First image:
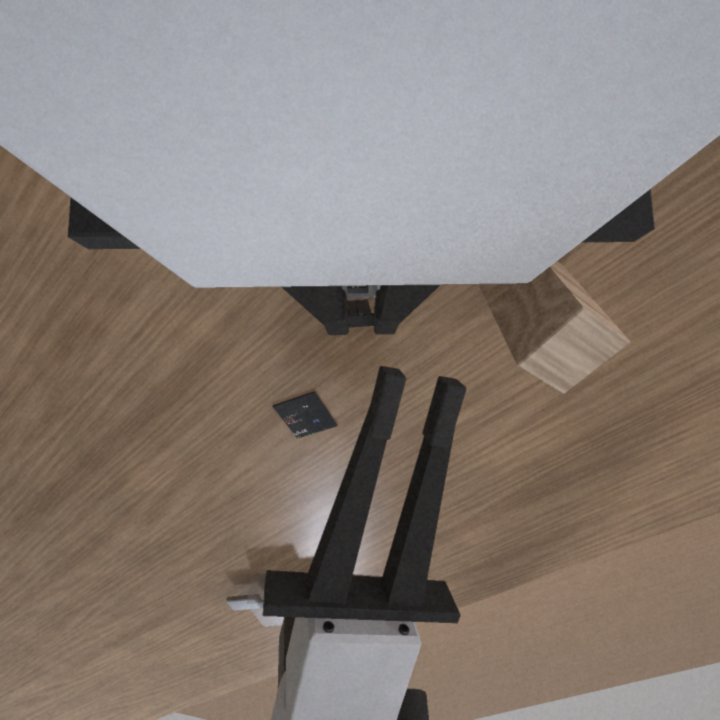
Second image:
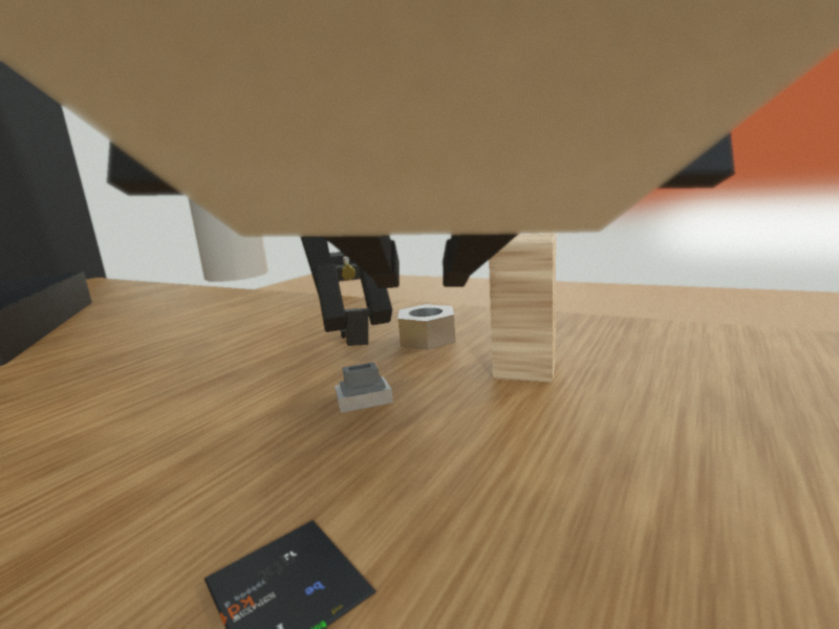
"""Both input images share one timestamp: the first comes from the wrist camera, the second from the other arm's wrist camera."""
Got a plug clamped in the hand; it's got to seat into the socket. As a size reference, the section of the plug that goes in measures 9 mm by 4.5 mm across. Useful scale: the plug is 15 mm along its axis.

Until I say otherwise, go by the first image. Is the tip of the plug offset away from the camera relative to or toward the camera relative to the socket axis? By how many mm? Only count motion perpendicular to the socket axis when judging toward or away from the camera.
away, 2.8 mm
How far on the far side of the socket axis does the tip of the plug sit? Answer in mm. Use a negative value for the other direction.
2.8
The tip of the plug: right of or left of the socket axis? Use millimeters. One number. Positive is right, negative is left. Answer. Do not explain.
0.0
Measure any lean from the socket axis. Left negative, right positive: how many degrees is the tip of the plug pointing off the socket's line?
-6°
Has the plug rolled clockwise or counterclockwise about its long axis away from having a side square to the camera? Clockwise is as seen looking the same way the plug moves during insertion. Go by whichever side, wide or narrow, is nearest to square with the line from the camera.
clockwise
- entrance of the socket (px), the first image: (357, 288)
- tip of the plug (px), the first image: (357, 304)
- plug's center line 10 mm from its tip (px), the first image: (360, 315)
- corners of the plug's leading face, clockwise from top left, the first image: (347, 300), (368, 299), (368, 308), (347, 309)
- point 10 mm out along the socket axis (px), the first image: (357, 297)
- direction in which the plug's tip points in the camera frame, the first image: [-0.11, -0.57, 0.82]
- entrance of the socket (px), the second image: (359, 367)
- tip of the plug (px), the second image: (357, 344)
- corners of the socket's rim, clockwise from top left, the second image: (348, 367), (369, 363), (371, 366), (349, 370)
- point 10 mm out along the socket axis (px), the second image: (356, 345)
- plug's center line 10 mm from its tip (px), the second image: (357, 321)
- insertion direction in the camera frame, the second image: [0.10, 0.98, 0.19]
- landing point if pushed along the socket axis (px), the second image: (360, 369)
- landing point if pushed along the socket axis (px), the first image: (357, 293)
